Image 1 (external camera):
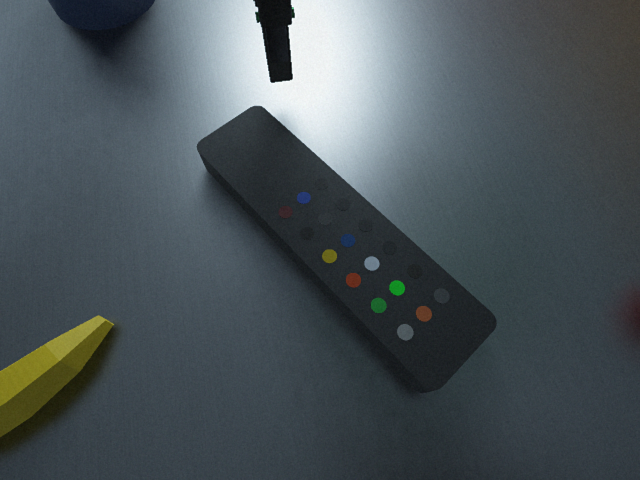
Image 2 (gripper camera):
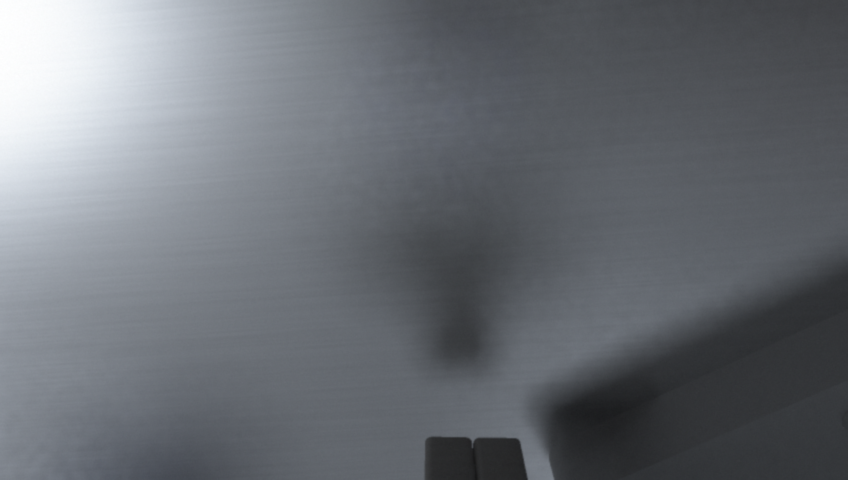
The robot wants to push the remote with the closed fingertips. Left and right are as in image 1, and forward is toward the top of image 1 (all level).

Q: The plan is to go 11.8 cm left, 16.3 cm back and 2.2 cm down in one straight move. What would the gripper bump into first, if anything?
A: The remote
